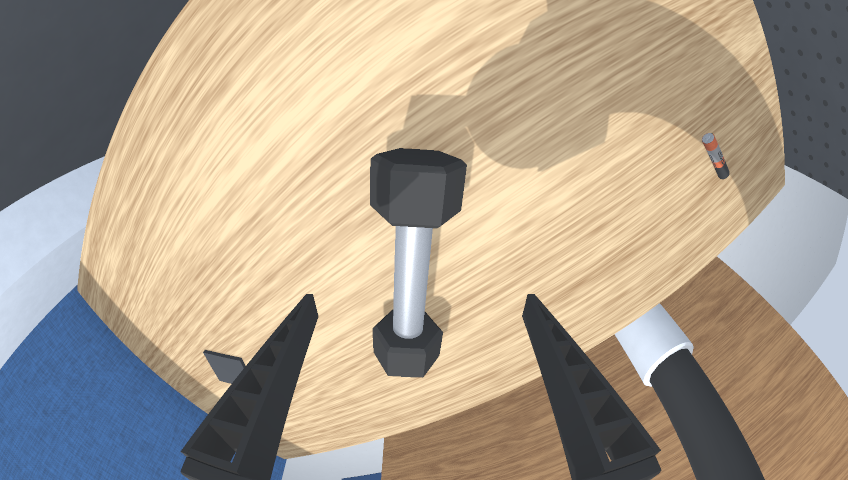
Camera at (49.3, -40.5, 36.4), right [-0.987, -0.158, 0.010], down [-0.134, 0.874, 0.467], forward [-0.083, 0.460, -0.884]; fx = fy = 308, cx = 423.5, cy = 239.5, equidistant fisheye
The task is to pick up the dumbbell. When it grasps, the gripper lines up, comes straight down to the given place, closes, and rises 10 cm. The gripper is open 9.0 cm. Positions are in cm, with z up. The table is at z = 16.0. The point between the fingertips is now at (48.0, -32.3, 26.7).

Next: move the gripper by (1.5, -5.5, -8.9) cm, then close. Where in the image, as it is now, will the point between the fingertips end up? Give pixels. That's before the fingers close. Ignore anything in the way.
(410, 134)

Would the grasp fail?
Yes

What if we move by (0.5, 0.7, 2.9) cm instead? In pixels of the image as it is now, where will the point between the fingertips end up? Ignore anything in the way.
(402, 372)

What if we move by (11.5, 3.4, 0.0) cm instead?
(200, 318)

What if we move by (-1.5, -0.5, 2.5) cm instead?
(465, 347)

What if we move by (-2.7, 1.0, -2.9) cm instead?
(469, 292)

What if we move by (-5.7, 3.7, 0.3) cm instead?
(517, 374)

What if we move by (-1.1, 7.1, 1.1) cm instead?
(421, 416)

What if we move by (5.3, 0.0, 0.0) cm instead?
(296, 290)
